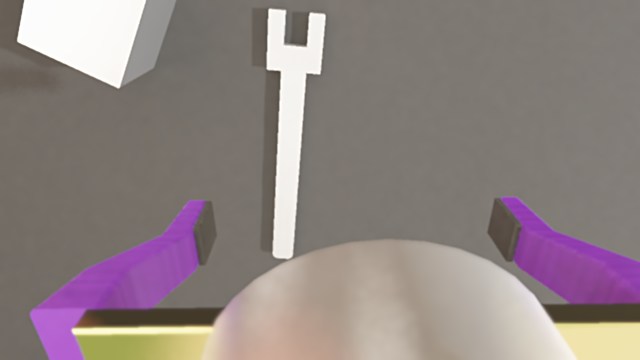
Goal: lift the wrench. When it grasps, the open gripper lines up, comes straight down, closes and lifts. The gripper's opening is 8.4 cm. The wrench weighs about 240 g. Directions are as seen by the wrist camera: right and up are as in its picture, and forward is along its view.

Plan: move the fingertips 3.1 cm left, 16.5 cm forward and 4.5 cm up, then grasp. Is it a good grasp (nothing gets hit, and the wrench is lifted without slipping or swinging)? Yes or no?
Yes

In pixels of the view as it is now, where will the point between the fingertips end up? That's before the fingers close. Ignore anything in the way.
(289, 132)
